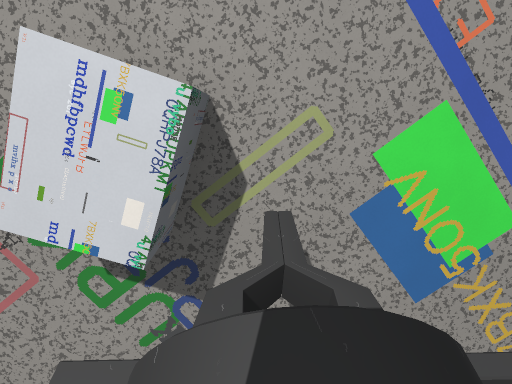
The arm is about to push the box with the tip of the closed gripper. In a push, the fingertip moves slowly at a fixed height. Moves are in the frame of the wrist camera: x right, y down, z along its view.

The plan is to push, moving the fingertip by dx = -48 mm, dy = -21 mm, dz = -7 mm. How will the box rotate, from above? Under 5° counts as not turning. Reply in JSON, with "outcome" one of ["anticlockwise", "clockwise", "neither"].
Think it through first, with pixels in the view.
The push goes from [276, 228] to [144, 171].
In the view, it goes mostly left.
The center of mass is at [115, 153]. Projected to the push's height, it's at [108, 155].
The push's line passes through the center of mass.
Pushing left, through the center of mass, slides it with almost no turn.
Answer: {"outcome": "neither"}
